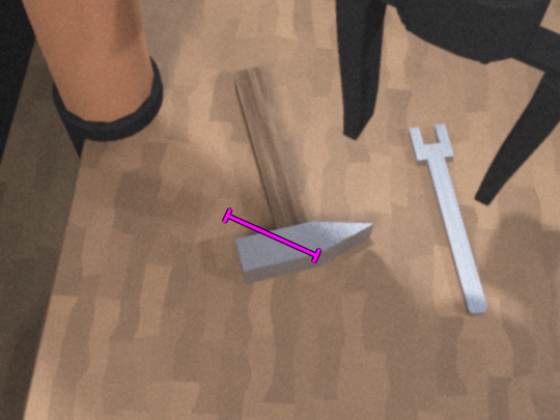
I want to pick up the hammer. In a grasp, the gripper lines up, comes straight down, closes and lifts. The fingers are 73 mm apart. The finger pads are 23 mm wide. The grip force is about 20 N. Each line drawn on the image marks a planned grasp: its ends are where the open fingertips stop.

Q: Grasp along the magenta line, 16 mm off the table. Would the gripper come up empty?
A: Yes.
